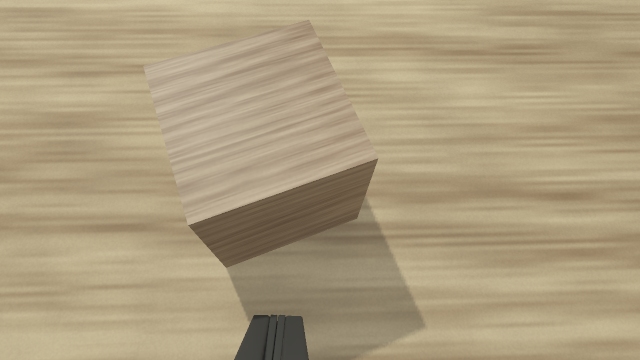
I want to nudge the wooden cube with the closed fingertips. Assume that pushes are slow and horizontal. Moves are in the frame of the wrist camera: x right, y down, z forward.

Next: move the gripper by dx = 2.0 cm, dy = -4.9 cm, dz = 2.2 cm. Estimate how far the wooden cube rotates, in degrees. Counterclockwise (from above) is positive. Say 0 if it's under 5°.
33
